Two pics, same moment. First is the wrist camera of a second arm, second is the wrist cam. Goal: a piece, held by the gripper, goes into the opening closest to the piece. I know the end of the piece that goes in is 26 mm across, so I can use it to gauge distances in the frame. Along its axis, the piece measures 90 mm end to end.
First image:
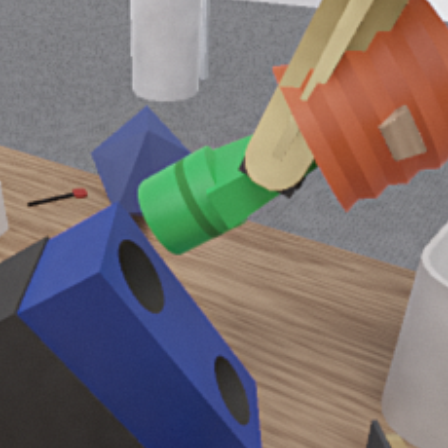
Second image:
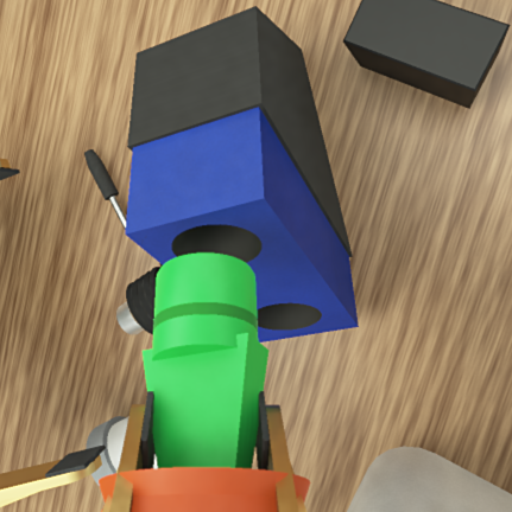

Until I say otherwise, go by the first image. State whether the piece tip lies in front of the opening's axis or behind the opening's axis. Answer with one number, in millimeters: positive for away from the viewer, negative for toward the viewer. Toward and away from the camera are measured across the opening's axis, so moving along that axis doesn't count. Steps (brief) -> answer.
The first image: tip at [160, 219], opening at [142, 276]
The second image: tip at [206, 275], opening at [216, 247]
Let g be the gap along the axis, d the offset away from the first image's camera, and s the offset downward in the first image
s ≈ -13.6 mm
In the first image it looks 13.1 mm out along the axis: 0.92 g + 0.39 d + 0.01 s = 13.1
In the second image it looks -2.9 mm across the axis (right is positive): 1.0 d - 0.02 s = -2.9
Solving: g = 15.7 mm, d = -3.2 mm
So: -3.2

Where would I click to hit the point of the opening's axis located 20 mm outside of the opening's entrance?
[193, 250]

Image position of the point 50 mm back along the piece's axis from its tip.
[307, 141]

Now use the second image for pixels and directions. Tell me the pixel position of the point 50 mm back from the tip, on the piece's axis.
[204, 478]

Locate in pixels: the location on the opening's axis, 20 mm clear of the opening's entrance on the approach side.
[216, 309]

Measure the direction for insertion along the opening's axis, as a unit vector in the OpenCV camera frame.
[0.00, -0.86, 0.51]

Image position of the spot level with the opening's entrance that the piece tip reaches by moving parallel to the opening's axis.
[206, 224]

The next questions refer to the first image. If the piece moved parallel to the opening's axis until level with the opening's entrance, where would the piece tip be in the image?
[119, 240]
